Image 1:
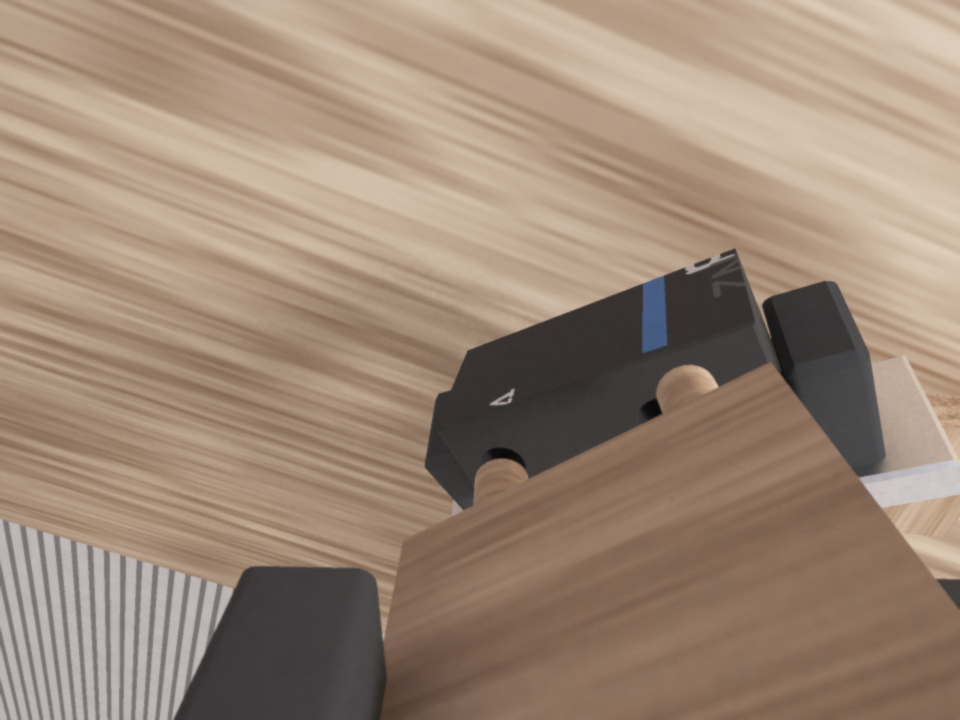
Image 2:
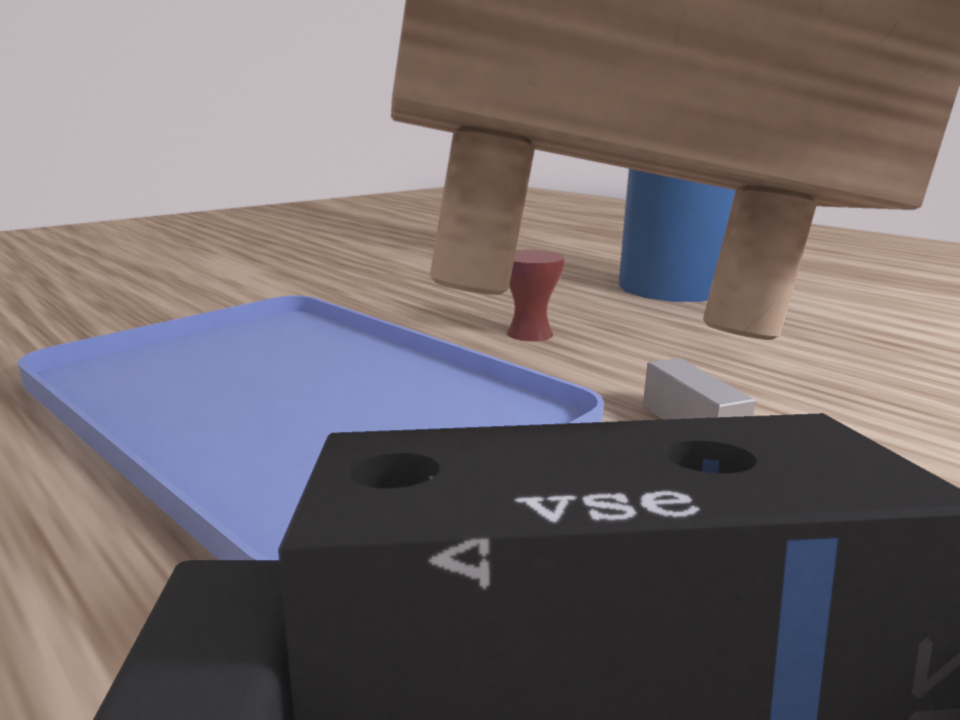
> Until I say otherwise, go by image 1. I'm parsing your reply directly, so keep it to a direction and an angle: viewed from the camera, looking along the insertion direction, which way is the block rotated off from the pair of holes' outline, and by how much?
counterclockwise 4°
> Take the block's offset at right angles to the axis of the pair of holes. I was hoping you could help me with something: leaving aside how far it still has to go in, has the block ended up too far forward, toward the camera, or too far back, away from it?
forward
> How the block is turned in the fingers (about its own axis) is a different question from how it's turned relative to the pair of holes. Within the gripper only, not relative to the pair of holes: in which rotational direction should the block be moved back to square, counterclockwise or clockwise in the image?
Clockwise
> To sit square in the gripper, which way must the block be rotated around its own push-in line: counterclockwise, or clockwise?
It must be rotated clockwise, by 32 degrees.
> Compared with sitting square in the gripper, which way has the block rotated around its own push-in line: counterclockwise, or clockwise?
It has rotated counterclockwise, by 32 degrees.
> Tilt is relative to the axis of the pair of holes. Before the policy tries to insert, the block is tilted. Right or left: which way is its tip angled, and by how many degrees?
Left, 10 degrees
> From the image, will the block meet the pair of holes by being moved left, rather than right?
Yes
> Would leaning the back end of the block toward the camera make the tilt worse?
Yes
